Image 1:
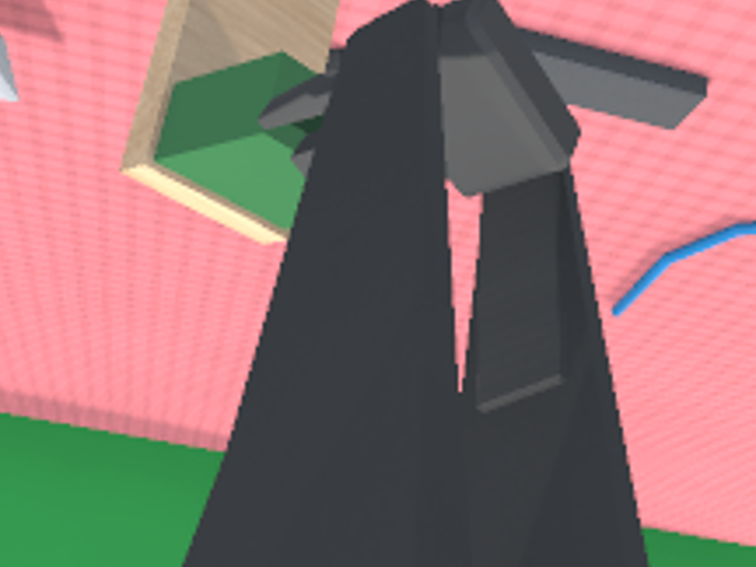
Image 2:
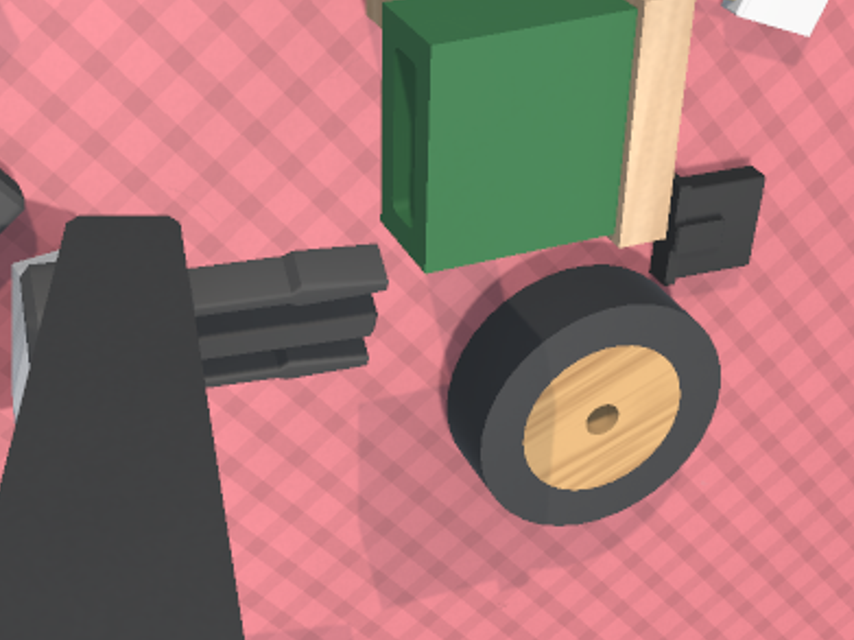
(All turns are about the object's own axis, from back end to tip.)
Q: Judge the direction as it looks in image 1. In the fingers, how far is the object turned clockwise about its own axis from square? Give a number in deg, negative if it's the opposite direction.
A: 15.0
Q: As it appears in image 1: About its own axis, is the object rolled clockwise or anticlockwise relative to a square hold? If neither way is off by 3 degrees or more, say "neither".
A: clockwise
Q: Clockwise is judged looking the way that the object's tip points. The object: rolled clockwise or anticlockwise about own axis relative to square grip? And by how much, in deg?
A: clockwise, 15.0 degrees
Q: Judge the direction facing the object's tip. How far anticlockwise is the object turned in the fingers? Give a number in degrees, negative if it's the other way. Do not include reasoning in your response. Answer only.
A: 15.0
